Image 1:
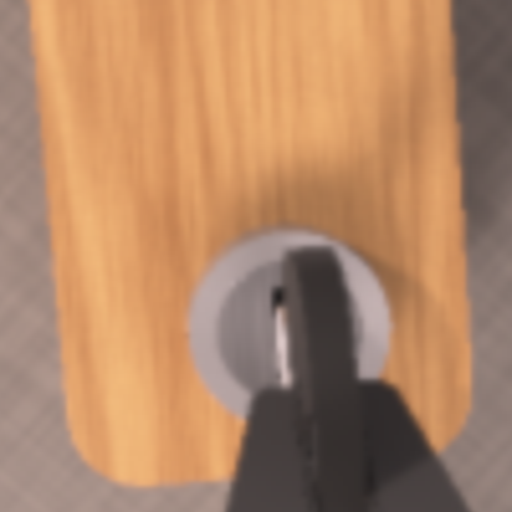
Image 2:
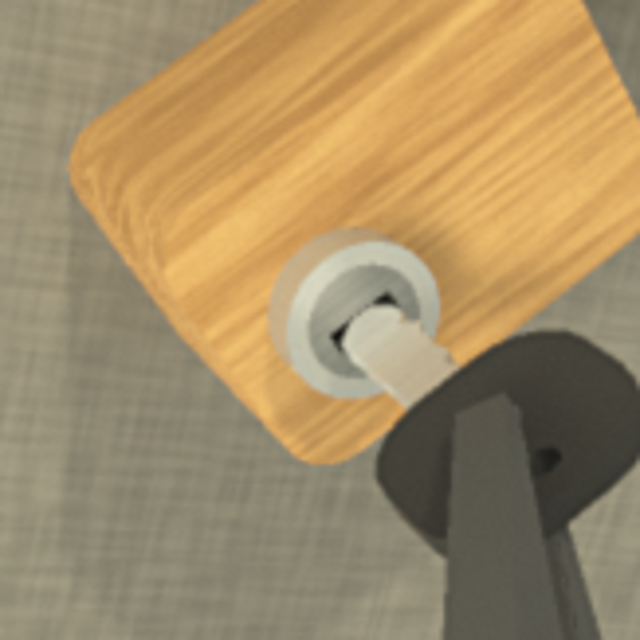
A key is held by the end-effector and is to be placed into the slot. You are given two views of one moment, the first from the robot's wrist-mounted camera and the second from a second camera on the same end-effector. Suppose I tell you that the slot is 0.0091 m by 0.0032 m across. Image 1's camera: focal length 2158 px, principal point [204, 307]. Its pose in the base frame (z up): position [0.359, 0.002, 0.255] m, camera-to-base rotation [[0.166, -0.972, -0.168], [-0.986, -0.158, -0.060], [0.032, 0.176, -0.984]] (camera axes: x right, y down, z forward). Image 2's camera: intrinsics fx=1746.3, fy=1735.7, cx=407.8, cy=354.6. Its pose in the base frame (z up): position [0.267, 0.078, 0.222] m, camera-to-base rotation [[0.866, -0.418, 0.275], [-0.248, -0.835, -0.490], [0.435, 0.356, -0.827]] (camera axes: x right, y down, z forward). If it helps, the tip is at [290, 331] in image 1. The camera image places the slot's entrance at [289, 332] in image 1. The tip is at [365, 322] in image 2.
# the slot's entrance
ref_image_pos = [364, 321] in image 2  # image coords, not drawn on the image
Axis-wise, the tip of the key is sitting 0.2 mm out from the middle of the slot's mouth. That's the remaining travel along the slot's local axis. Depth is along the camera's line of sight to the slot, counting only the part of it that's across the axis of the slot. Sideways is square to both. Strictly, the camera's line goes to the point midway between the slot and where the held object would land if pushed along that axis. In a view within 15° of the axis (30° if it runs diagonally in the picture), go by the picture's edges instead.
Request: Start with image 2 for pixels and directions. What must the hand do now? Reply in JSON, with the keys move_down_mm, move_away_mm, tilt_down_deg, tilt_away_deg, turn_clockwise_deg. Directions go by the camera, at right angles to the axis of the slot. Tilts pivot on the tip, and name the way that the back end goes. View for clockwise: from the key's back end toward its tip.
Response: {"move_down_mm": 0.1, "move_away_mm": 0.0, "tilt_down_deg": 0, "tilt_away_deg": 0, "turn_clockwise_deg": 0}
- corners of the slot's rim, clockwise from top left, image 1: [270, 288], [302, 285], [309, 375], [277, 378]
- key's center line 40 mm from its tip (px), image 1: [328, 424]
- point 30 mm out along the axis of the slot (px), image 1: [314, 397]
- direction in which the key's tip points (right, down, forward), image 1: [-0.04, -0.18, 0.98]
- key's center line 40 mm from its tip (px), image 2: [531, 459]
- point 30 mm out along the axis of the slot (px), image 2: [482, 418]
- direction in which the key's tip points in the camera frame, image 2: [-0.44, -0.36, 0.82]
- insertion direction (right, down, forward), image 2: [-0.43, -0.36, 0.83]
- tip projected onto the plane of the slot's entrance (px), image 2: [365, 321]
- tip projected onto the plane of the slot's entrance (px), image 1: [289, 331]
